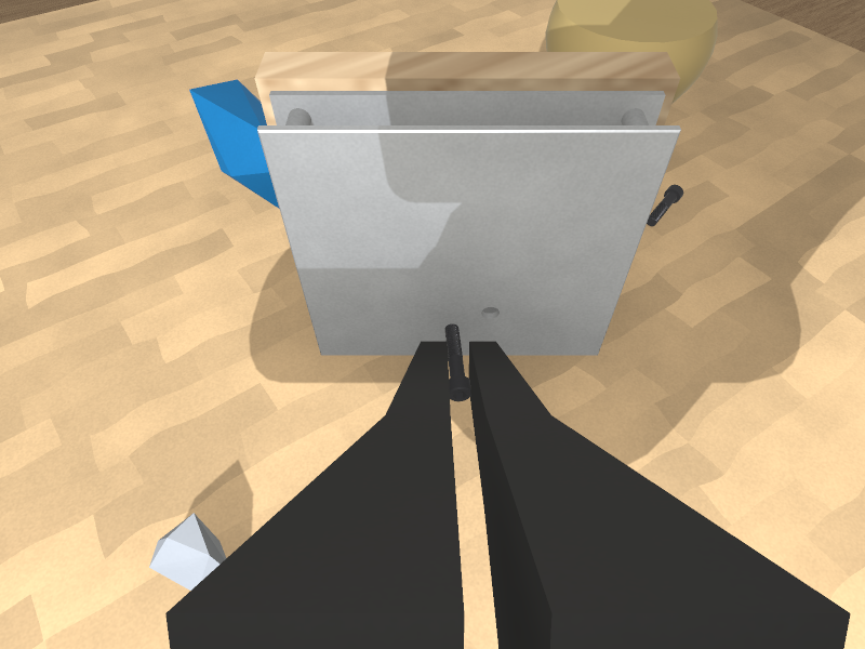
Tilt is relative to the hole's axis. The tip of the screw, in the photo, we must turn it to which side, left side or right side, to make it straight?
right
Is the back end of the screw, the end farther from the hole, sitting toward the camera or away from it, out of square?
Toward the camera
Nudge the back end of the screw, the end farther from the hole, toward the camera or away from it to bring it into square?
Away from it
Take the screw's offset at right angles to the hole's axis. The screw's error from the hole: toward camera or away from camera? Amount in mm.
Away from camera, 3 mm.
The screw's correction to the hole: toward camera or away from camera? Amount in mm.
Toward camera, 3 mm.
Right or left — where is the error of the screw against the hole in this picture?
Left
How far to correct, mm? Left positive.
-11 mm
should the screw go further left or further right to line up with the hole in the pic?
further right
